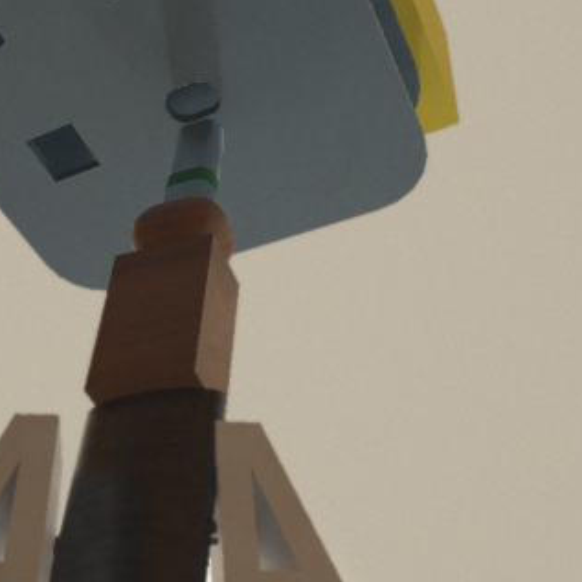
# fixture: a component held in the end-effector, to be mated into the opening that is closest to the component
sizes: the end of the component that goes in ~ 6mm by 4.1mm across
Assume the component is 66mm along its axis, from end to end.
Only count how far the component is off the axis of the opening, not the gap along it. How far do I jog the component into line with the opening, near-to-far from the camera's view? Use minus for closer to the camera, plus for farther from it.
-2.8 mm
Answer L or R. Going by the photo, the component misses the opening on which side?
R
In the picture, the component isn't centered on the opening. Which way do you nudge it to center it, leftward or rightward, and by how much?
Leftward, 1.8 mm
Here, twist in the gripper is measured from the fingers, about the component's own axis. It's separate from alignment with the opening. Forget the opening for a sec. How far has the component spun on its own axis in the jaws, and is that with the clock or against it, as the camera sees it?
26.1 degrees against the clock
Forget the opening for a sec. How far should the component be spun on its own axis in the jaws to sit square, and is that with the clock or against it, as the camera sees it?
26.1 degrees with the clock
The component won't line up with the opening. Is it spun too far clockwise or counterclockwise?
It's spun 5.6° too far clockwise.
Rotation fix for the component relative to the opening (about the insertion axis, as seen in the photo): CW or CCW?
CCW
